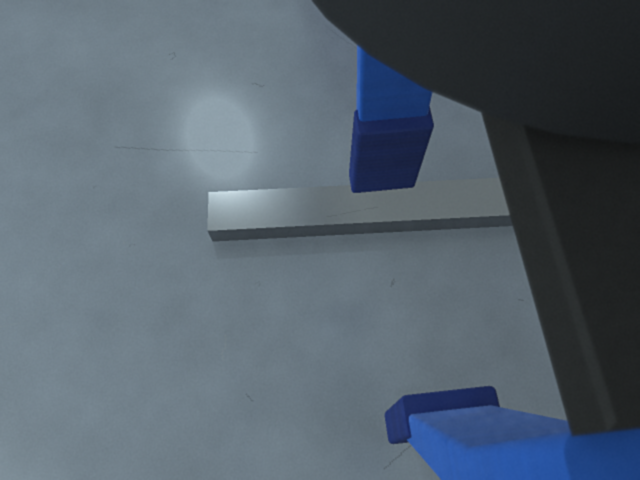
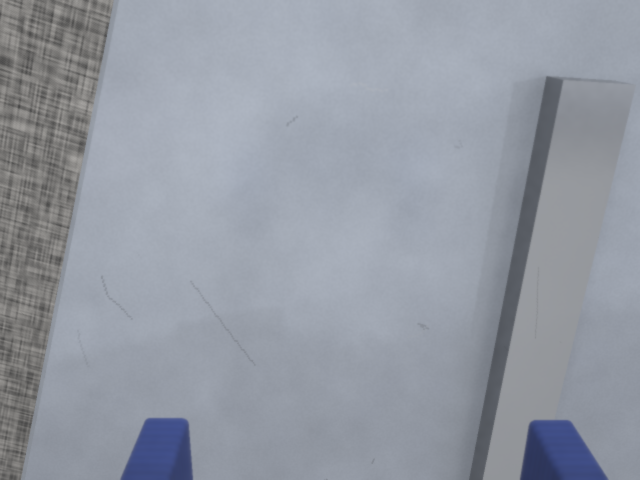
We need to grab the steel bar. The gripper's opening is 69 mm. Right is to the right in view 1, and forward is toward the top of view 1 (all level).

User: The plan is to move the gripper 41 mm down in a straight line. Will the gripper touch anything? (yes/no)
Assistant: no
